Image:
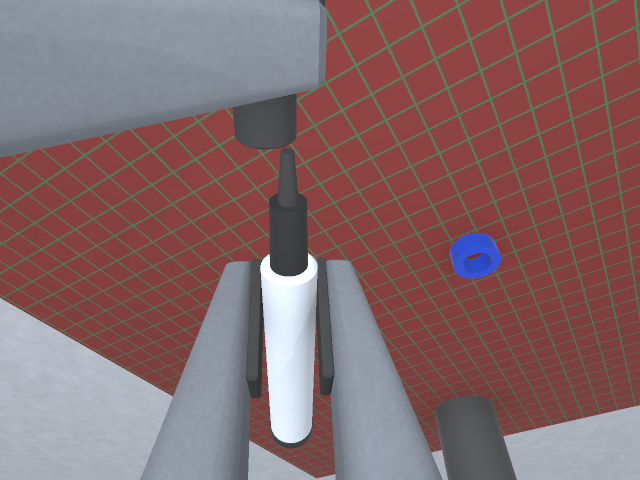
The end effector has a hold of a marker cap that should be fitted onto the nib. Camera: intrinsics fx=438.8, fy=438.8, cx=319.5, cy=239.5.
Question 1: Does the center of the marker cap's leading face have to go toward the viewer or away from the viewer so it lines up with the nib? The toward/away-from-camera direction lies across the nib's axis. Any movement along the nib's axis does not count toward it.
toward
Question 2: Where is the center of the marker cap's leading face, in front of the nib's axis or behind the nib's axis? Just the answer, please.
behind
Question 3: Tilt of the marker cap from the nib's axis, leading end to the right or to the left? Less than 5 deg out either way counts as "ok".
ok
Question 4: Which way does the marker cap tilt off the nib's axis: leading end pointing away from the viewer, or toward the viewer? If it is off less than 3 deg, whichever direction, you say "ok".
ok
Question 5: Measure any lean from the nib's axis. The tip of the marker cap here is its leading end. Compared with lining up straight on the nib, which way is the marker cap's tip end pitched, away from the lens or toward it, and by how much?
Toward the lens, 2°
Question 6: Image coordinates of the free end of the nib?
(287, 151)
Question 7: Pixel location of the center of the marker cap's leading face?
(266, 137)
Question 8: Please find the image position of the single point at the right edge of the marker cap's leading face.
(296, 137)
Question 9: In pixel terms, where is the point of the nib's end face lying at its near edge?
(287, 154)
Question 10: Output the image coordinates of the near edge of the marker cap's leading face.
(265, 150)
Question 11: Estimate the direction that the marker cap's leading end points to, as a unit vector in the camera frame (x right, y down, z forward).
[-0.04, 0.81, 0.58]
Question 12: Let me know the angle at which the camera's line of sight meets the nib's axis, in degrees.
64 deg
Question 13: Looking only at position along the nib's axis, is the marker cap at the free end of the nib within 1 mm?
yes
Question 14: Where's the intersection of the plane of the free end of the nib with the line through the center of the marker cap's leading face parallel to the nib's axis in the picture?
(266, 139)
